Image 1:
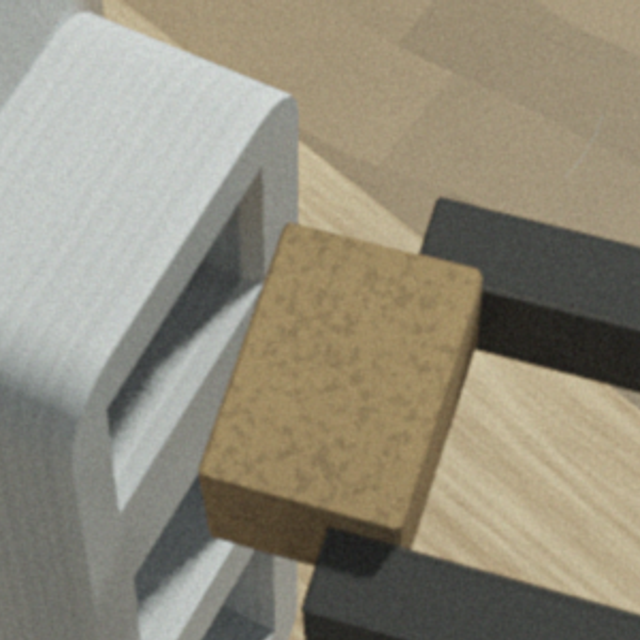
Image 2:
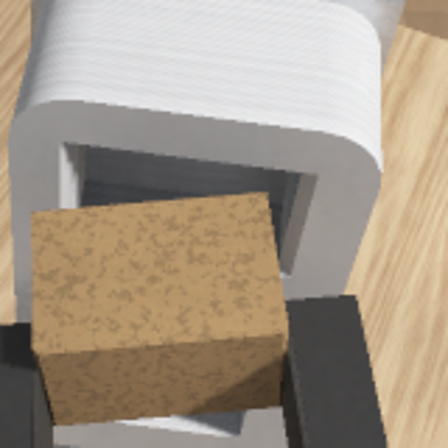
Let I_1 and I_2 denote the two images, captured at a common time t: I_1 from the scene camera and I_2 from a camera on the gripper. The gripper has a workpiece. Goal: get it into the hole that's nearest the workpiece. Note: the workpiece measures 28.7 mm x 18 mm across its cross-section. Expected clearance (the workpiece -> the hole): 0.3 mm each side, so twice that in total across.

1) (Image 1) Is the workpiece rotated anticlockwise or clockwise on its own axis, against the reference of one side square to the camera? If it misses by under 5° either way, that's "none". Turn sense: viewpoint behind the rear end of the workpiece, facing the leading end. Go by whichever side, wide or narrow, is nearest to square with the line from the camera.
clockwise
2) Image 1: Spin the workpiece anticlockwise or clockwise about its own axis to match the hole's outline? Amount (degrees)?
7° clockwise
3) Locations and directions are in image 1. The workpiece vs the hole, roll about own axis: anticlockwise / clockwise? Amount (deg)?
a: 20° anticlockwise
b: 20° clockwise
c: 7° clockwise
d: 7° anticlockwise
d
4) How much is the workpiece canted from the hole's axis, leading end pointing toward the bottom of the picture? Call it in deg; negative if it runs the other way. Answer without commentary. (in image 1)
9
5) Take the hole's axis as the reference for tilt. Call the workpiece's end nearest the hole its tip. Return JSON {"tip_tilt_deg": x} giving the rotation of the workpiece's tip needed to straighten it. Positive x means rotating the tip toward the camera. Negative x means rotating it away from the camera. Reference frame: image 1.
{"tip_tilt_deg": -5}
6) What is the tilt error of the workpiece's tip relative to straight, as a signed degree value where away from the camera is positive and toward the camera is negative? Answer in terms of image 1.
-5°
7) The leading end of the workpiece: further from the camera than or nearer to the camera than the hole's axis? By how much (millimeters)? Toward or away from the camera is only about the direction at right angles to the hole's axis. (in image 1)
4.5 mm nearer
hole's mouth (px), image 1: (190, 341)
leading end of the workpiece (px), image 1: (245, 380)
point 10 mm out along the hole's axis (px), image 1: (274, 379)
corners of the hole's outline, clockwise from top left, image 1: (254, 188), (256, 285), (127, 491), (116, 404)
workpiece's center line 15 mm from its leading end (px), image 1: (385, 418)
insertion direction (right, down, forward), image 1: [-0.86, -0.41, 0.29]
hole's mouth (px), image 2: (181, 213)
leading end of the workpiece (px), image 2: (152, 243)
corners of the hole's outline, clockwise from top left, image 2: (75, 153), (301, 182), (279, 268), (73, 242)
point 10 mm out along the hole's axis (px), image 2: (174, 272)
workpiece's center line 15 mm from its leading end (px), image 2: (161, 341)
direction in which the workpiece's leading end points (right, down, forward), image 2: [-0.08, -0.81, 0.58]
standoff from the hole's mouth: 8.4 mm
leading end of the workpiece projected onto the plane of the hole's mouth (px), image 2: (159, 194)
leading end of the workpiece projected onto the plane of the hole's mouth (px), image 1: (173, 348)
